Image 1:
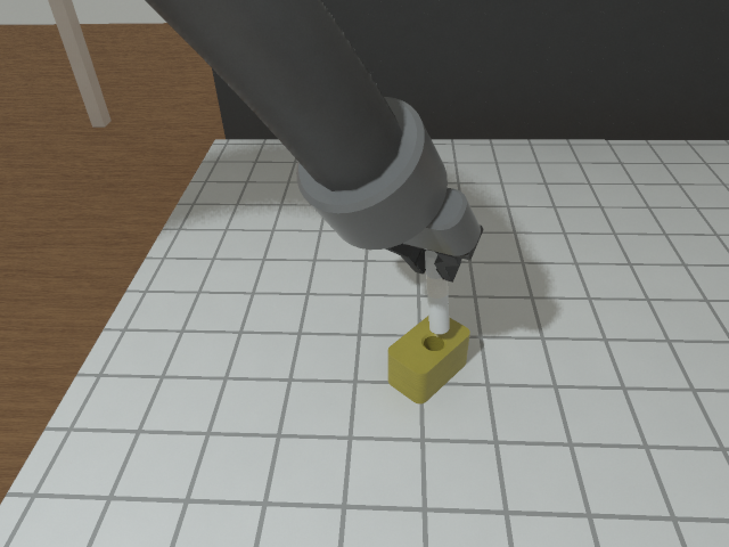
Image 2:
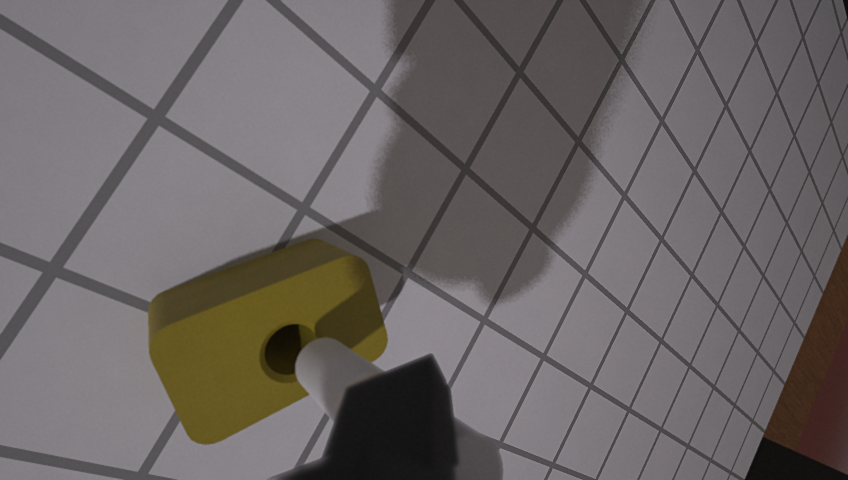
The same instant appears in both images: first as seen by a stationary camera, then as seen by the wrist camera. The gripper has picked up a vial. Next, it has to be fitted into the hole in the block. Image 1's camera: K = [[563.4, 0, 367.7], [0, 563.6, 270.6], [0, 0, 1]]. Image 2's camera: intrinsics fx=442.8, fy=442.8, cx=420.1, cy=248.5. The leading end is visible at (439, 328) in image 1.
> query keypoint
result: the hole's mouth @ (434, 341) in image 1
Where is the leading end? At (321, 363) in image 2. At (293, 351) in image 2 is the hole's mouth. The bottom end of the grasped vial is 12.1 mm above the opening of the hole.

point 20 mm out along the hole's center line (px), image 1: (435, 323)
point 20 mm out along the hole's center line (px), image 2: (314, 379)
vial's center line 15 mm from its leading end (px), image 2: (339, 379)
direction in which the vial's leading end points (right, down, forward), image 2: [-0.50, -0.04, 0.87]
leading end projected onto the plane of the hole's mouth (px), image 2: (308, 348)
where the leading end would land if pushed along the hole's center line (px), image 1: (438, 339)
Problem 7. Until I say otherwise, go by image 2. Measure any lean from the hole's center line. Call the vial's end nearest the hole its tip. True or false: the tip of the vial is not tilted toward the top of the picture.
True
